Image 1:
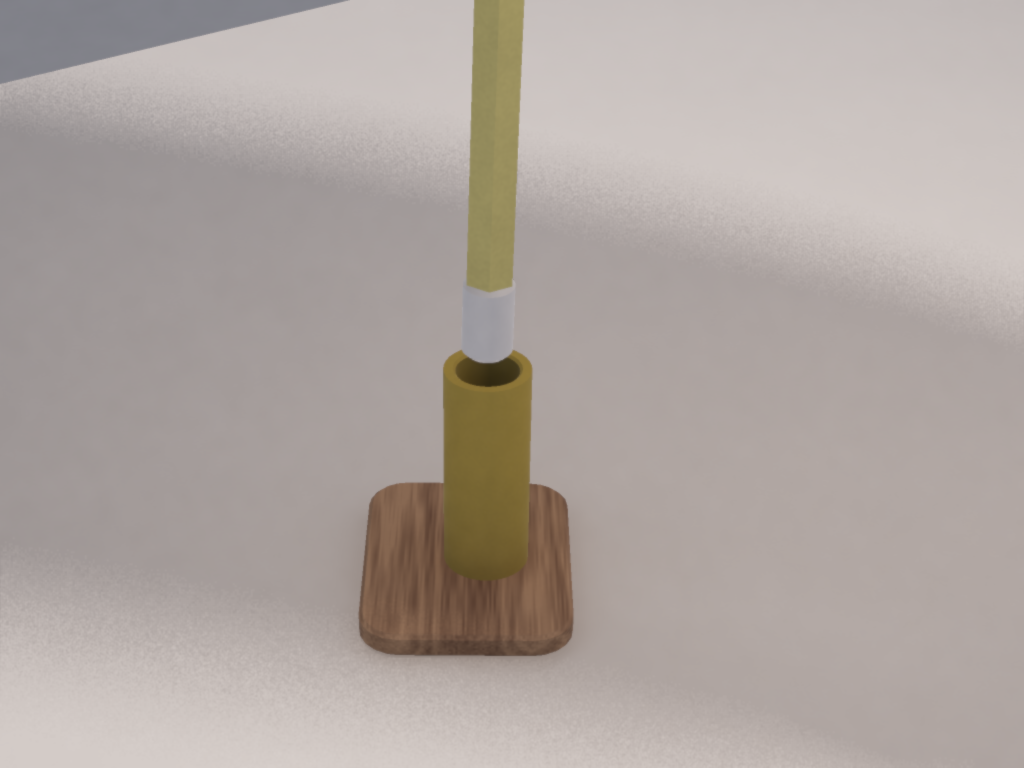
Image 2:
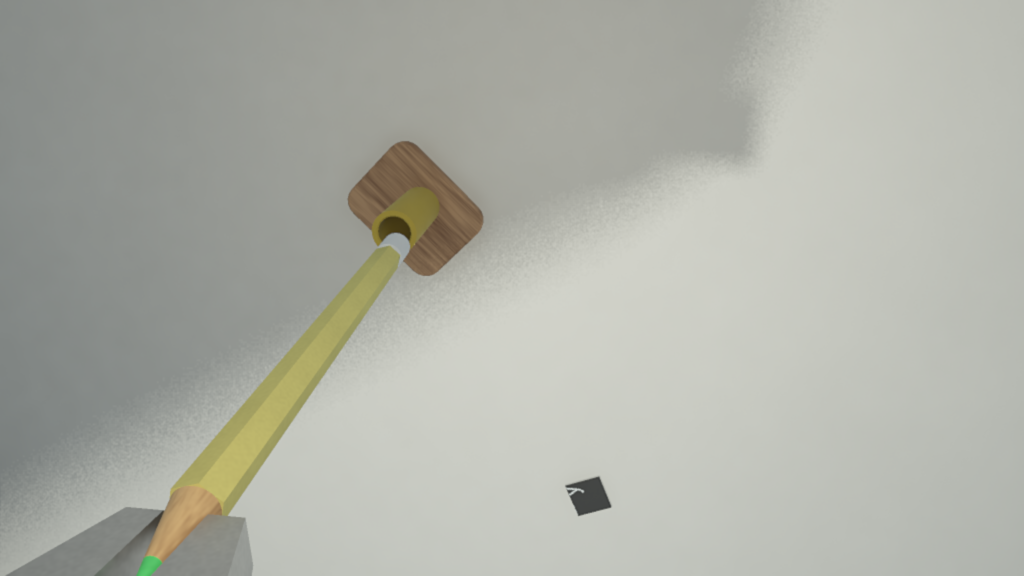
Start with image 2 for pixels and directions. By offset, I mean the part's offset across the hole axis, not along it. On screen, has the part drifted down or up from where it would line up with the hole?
Down

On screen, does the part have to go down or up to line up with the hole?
Up

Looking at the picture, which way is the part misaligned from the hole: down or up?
Down

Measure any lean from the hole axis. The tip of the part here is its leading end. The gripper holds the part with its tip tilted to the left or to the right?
The tip is tilted to the left.

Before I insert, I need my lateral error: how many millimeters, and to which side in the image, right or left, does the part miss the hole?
2.4 mm, right

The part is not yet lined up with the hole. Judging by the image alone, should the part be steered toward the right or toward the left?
Toward the left

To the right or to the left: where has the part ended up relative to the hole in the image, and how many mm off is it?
To the right, 2.4 mm
